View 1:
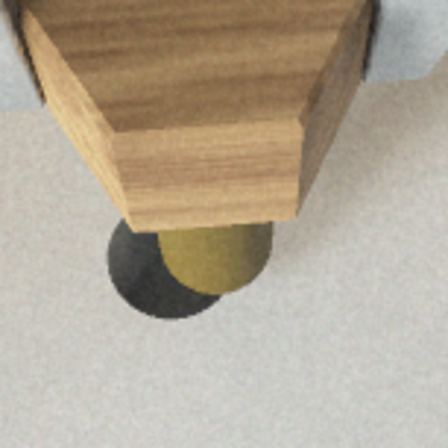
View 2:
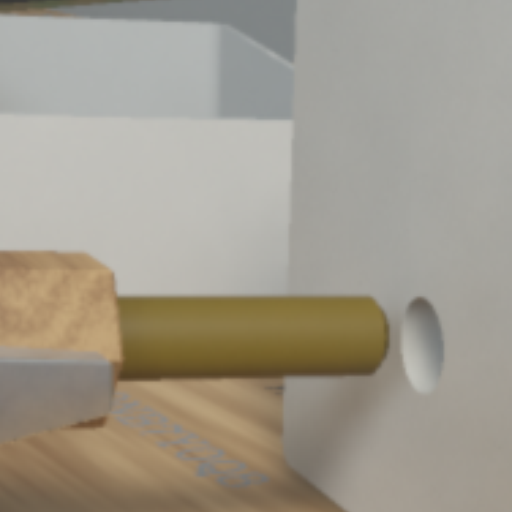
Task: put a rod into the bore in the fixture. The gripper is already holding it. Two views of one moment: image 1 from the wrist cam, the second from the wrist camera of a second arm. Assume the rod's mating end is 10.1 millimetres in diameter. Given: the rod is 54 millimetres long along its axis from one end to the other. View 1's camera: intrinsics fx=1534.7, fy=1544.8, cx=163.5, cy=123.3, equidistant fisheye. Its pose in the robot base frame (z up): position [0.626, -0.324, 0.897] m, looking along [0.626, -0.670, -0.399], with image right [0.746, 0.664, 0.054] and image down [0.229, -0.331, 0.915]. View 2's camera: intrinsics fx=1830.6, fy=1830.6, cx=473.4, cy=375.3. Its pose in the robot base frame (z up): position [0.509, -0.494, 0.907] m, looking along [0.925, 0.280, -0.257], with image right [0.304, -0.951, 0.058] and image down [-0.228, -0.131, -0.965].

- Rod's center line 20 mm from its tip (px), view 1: [210, 172]

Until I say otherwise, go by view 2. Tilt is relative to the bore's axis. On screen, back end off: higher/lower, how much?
Higher, 3°

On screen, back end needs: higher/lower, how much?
Lower, 3°

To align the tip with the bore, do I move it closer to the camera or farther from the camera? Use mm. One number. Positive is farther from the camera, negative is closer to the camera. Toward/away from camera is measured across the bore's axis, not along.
-4

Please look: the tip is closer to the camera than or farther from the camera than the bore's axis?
Farther
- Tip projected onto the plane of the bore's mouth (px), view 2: [407, 333]
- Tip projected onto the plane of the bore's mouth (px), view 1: [217, 258]

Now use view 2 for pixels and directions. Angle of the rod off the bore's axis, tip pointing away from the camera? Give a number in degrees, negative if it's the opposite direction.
1
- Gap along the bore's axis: 4 mm
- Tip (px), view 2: [377, 335]
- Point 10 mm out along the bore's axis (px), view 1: [166, 219]
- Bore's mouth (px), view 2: [422, 345]
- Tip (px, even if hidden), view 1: [216, 243]

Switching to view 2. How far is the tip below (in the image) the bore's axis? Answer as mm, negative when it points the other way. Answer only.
-2

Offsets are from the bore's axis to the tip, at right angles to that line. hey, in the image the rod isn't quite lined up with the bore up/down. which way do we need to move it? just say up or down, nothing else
down
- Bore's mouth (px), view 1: [172, 256]

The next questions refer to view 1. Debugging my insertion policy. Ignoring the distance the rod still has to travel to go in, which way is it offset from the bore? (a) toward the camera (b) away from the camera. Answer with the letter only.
a

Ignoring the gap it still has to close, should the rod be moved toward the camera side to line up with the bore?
No
